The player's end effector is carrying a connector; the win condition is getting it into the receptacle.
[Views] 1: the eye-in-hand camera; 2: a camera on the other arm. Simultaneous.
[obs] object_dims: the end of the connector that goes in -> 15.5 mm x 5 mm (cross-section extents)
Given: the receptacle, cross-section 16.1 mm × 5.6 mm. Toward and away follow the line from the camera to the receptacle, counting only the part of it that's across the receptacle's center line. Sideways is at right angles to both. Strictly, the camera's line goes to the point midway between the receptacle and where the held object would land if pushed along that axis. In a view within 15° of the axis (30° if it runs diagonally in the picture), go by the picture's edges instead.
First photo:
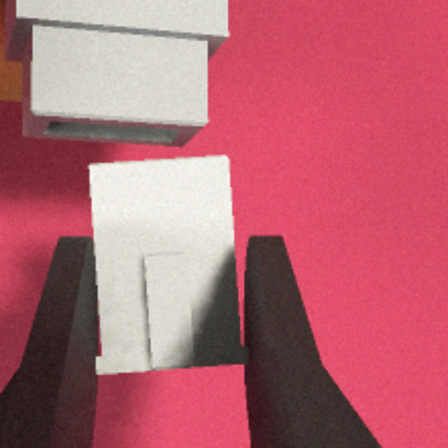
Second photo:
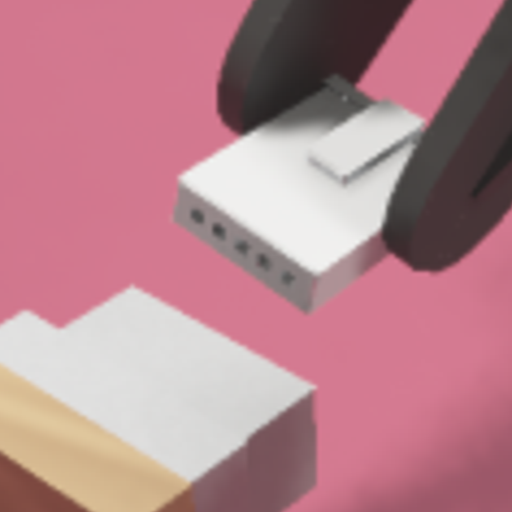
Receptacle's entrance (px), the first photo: [113, 132]
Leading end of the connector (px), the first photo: [158, 163]
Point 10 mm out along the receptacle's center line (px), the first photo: [113, 213]
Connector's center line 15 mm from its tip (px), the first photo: [167, 295]
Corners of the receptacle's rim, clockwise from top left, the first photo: [50, 121], [183, 130], [171, 142], [44, 133]
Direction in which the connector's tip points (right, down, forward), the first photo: [-0.07, -1.00, 0.01]
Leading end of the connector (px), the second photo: [241, 247]
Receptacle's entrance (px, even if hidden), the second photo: [225, 382]
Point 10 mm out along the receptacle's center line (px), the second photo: [304, 328]
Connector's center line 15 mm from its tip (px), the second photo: [345, 176]
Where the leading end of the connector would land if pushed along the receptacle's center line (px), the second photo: [192, 277]
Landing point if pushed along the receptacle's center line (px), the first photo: [158, 112]
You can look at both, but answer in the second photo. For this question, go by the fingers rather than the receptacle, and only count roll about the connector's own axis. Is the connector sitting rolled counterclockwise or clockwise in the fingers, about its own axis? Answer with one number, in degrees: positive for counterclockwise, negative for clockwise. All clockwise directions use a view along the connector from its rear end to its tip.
-1.1
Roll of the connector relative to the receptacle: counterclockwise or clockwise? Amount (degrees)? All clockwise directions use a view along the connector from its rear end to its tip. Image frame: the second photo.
13.5 degrees counterclockwise
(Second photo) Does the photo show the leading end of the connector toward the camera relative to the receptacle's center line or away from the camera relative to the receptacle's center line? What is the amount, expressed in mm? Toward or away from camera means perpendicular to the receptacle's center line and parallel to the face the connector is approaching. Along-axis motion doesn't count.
4 mm toward
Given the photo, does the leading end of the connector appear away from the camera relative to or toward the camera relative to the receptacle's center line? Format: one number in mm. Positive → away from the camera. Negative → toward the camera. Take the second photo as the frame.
-4
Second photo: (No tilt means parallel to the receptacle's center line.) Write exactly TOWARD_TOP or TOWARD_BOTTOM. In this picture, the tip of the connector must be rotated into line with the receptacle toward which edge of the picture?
TOWARD_TOP
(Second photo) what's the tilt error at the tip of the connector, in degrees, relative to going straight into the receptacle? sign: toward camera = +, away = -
+4.5°
